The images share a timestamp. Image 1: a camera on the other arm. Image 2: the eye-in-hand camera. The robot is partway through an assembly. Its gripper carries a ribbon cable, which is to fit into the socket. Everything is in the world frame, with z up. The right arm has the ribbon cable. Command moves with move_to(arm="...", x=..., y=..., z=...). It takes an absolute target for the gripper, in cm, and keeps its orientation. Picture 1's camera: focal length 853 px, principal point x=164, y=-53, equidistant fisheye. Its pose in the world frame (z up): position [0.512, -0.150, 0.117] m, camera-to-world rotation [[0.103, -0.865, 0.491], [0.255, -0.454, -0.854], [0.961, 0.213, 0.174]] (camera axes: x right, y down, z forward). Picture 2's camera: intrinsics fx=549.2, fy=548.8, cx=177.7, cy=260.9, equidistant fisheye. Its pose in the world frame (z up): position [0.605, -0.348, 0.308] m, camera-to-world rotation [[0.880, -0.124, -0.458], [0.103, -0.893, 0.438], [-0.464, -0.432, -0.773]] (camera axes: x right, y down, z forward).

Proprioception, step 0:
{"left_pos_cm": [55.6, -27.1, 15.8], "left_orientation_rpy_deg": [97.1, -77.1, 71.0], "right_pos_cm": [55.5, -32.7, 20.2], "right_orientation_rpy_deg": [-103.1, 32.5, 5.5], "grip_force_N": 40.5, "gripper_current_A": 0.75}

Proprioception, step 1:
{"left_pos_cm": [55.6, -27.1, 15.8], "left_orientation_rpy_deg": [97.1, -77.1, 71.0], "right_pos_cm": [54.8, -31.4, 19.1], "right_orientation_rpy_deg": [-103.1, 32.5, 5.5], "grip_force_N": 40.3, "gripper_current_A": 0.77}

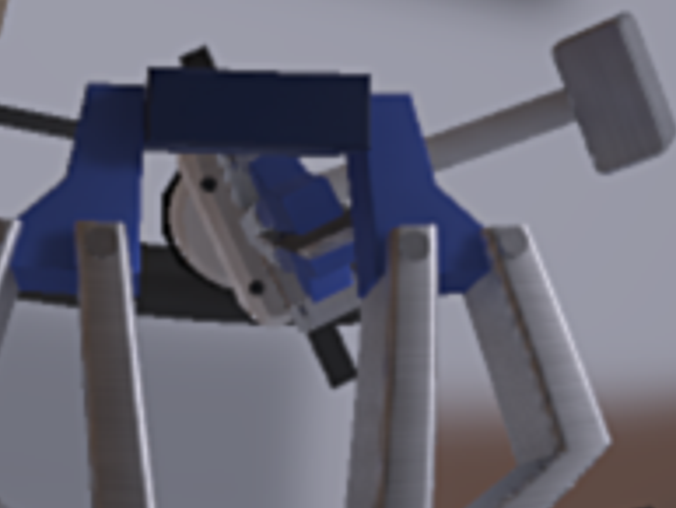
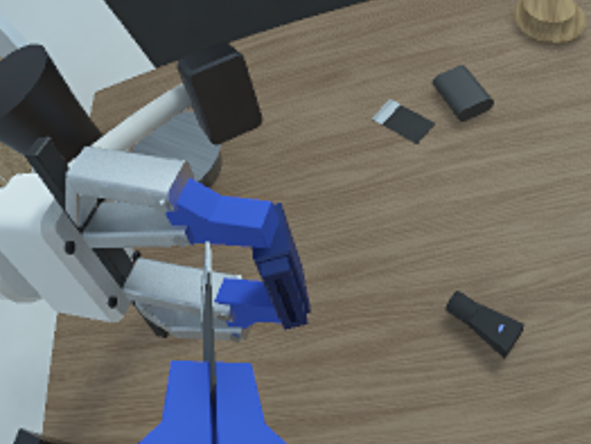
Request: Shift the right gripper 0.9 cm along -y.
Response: move_to(arm="right", x=54.8, y=-32.3, z=19.1)
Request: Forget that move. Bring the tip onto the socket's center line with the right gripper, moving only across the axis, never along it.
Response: move_to(arm="right", x=56.4, y=-31.5, z=16.6)
